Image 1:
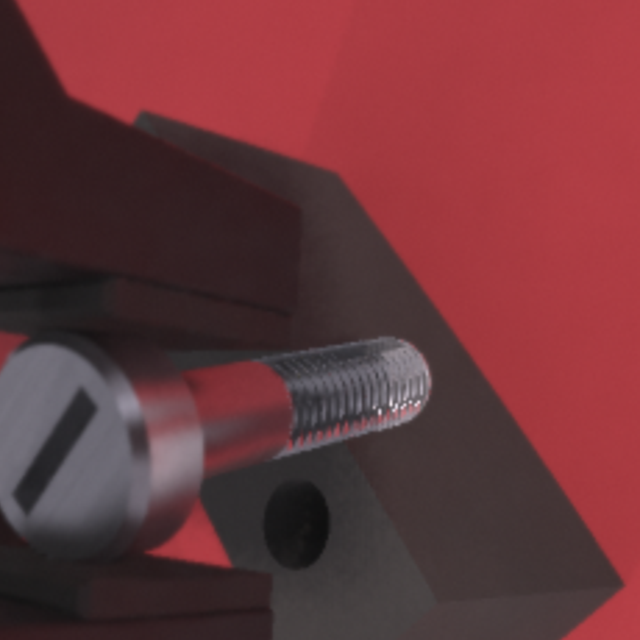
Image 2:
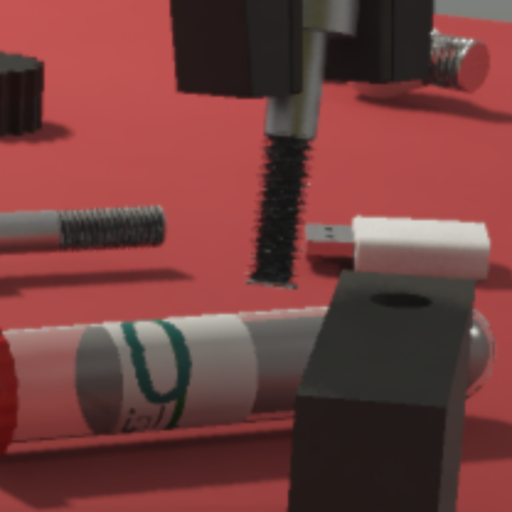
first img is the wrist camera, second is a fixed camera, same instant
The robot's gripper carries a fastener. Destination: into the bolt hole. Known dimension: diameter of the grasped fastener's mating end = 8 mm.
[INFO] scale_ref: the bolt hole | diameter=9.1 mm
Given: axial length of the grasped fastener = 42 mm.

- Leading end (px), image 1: (394, 380)
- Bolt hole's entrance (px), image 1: (295, 524)
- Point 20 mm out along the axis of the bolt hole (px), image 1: (134, 519)
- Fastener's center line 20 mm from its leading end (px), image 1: (262, 409)
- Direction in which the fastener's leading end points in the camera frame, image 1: [0.69, -0.08, 0.72]
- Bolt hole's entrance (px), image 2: (400, 300)
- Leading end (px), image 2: (271, 286)
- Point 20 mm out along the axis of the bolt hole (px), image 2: (411, 161)
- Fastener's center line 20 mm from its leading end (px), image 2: (288, 145)
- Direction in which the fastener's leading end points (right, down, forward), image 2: [-0.11, 0.99, 0.10]
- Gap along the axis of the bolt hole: 1.1 mm
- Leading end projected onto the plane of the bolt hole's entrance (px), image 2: (270, 294)
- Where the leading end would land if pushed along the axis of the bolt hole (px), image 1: (402, 381)
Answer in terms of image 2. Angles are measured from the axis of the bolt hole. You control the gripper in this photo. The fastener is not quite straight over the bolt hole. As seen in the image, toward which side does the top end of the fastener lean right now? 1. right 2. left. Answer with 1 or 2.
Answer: 1
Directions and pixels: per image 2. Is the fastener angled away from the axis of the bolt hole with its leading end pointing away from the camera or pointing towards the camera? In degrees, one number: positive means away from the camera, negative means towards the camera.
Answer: -15
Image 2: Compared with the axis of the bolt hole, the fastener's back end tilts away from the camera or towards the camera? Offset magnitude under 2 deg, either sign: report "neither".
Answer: Away
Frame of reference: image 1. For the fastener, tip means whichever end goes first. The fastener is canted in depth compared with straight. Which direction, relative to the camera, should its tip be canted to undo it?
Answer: Toward the camera
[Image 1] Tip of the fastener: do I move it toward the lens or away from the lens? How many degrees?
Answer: Toward the lens, 9°
